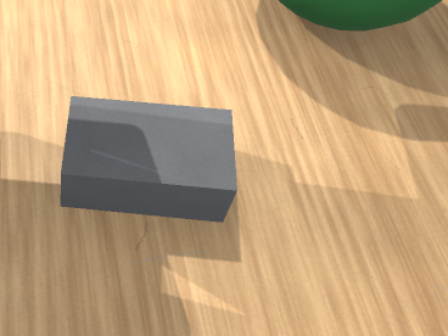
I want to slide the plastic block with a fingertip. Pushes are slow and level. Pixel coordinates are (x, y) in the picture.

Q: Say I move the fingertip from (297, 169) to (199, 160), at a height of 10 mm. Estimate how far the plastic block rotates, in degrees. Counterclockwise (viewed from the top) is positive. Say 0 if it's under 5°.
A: 0
